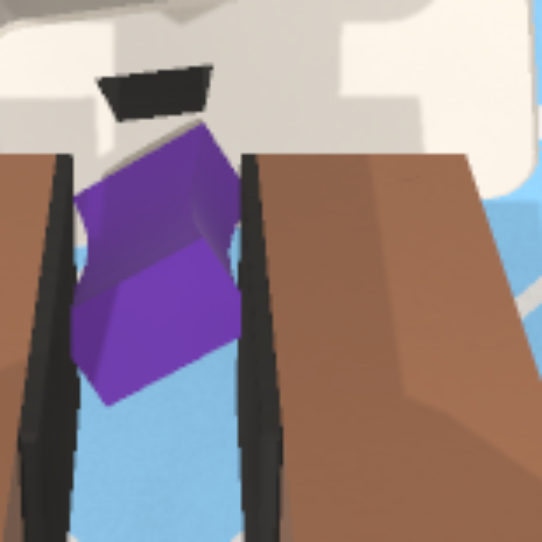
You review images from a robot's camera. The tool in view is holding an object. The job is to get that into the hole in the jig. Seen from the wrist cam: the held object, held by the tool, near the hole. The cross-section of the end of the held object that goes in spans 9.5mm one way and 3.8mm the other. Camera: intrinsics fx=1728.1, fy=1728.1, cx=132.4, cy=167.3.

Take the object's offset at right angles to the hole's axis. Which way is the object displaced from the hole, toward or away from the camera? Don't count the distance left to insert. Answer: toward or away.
away

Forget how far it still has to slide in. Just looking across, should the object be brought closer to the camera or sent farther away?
closer

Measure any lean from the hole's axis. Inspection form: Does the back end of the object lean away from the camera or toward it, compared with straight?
The back end leans 5° toward the camera.

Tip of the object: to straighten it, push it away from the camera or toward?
Toward

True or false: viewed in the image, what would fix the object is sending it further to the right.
False

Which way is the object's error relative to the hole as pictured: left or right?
Right

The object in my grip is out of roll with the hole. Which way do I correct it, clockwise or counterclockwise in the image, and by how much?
Clockwise, by 24°.

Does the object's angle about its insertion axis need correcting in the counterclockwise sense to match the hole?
No.
